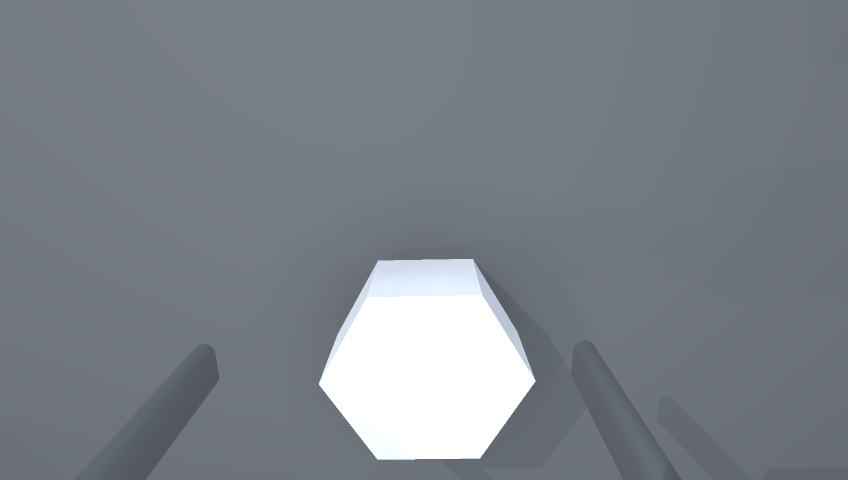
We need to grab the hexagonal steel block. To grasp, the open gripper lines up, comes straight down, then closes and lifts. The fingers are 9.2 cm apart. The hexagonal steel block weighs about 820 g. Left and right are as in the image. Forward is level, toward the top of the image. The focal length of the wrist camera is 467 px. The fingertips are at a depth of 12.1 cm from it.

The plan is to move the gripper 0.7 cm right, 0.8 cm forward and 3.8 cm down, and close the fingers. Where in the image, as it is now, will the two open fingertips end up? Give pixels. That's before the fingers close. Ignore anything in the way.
[286, 280] and [562, 277]

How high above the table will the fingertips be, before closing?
1.8 cm

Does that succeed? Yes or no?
No

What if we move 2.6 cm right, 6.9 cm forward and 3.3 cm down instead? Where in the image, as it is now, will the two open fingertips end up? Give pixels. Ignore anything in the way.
[327, 86] and [655, 80]

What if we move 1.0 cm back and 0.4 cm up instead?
[216, 406] and [572, 403]

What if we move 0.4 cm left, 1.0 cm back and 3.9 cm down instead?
[259, 326] and [524, 324]

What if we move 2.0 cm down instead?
[246, 327] and [552, 325]
